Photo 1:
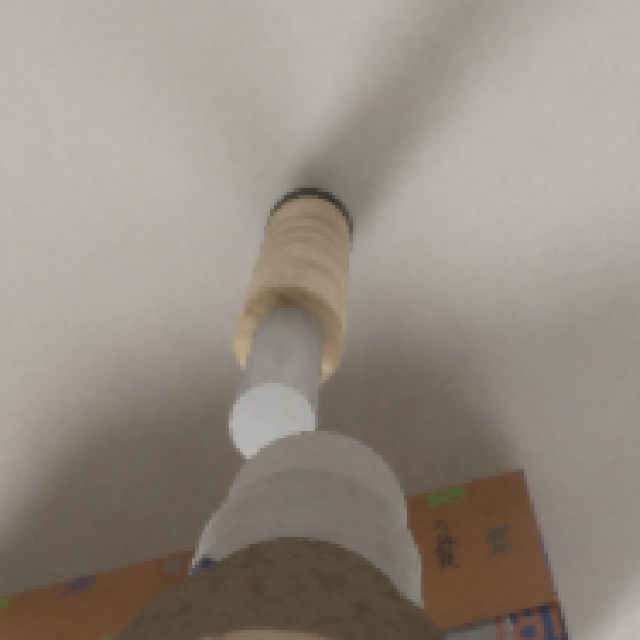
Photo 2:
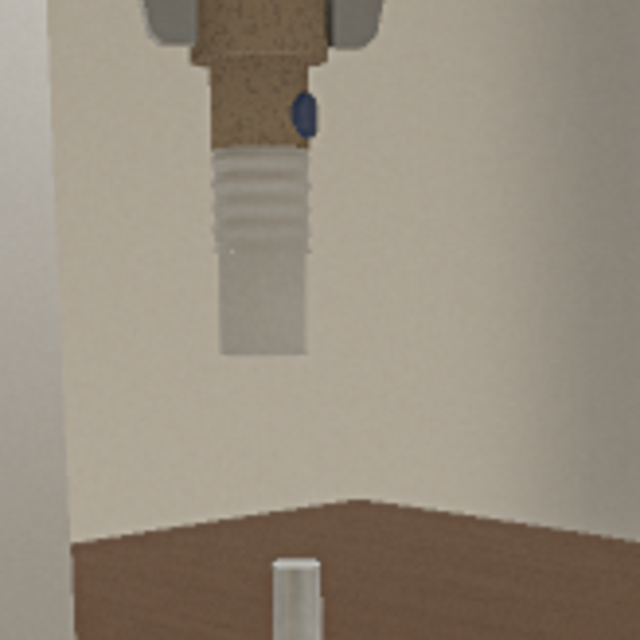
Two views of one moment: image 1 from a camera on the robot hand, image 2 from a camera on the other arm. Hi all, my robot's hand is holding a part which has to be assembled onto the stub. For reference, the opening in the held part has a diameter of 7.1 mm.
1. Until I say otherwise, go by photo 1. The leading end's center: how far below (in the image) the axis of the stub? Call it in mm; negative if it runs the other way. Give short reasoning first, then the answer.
Leading end at [316, 518], stub at [272, 425]
Gap along the axis ≈ 29.2 mm
Pushed straight on, it lands at [325, 414]
Its miss has a component of 10.3 px up in the image
Scale that way ≈ 12.28 px/mm
Offset = 10.3 / 12.28 = 0.8 mm
=> -0.8
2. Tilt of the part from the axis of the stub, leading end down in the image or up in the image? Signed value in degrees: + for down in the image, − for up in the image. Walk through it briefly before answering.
Leading end at [316, 518]
20 mm back along its center line: [302, 611]
If it were straight, that would be at [307, 617]
The difference has a component of 6.6 px up in the image
At about 16.88 px/mm, that's 6.6 / 16.88 = 0.4 mm
Its tail end leans asin(0.4 / 20) = 1° that way, so its leading end points down in the image
=> 1
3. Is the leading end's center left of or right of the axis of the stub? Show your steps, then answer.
Leading end at [316, 518], stub at [272, 425]
Gap along the axis ≈ 29.2 mm
Pushed straight on, it lands at [325, 414]
Its miss has a component of 52.8 px right
Scale that way ≈ 12.64 px/mm
Offset = 52.8 / 12.64 = 4.2 mm
=> Right
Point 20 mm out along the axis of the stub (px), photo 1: [260, 493]
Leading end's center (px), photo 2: [263, 355]
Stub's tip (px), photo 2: [296, 563]
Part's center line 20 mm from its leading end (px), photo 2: [261, 208]
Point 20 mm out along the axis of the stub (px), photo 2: [293, 421]
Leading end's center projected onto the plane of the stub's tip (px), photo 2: [268, 566]
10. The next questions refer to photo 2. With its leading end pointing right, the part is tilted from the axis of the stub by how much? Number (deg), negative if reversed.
-1
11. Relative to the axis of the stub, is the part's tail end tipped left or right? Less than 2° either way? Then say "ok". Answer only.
ok
